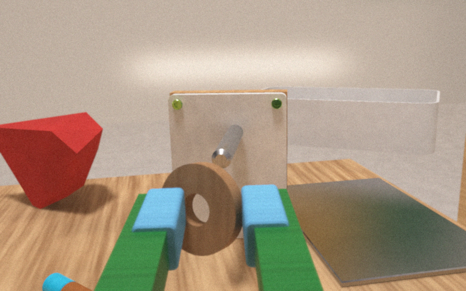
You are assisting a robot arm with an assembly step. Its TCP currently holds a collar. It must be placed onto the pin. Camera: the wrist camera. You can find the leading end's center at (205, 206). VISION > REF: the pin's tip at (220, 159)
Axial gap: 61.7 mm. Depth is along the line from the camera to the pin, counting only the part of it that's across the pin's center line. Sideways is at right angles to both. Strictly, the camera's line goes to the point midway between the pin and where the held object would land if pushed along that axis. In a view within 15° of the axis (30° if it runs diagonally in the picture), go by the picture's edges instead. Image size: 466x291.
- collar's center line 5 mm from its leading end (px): (196, 209)
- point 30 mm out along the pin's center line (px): (209, 181)
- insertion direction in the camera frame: [0.12, -0.24, 0.96]
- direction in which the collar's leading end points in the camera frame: [0.51, -0.07, 0.85]
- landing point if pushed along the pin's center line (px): (230, 154)
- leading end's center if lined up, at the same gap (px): (192, 213)
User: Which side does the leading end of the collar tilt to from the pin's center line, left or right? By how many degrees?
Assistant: right, 25 degrees
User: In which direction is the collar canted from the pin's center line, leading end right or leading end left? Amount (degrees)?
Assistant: right, 25 degrees
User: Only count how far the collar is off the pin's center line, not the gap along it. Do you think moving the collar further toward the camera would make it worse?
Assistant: Yes
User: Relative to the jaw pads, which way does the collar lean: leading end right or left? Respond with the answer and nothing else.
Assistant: right
